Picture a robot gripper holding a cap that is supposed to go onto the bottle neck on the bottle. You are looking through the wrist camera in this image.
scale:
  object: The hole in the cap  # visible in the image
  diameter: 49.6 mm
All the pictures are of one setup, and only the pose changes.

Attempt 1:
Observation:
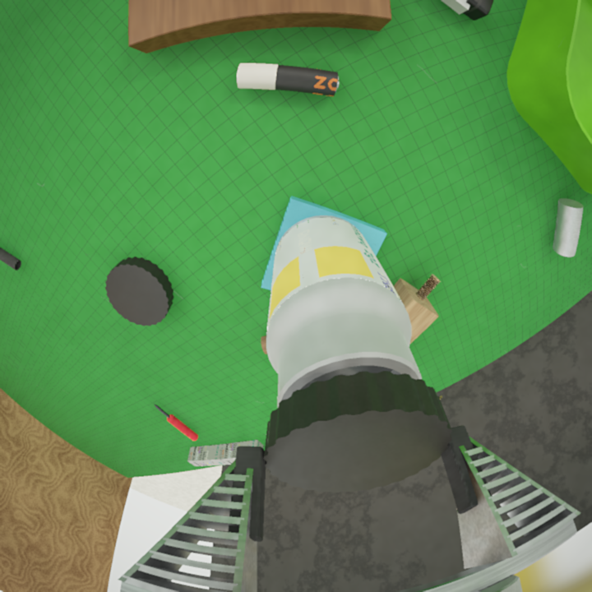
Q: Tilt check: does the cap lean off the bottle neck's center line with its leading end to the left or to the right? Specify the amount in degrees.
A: Right, 1.8 degrees
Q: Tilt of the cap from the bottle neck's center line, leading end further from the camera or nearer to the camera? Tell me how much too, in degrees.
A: Further, 2.7 degrees
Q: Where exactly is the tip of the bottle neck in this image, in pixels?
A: (352, 405)
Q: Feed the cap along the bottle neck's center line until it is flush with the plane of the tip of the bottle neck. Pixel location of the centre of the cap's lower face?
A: (351, 405)
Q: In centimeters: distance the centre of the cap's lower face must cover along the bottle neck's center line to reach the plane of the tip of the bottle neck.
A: 0.91 cm

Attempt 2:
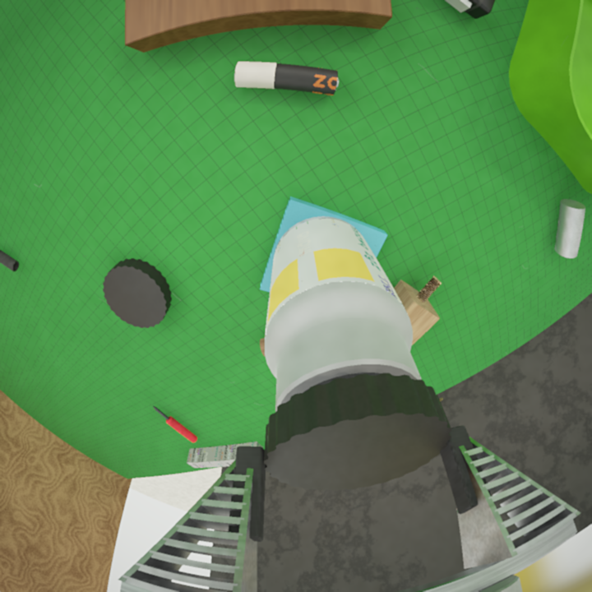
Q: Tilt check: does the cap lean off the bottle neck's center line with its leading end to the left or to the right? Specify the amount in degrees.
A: 0.0 degrees
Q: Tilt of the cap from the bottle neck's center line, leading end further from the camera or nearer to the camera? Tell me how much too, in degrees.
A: 0.0 degrees
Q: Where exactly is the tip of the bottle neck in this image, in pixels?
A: (351, 412)
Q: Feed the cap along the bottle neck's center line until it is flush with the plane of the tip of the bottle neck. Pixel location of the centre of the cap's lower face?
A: (351, 412)
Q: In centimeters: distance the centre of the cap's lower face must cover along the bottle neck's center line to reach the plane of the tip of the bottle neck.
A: 0.63 cm
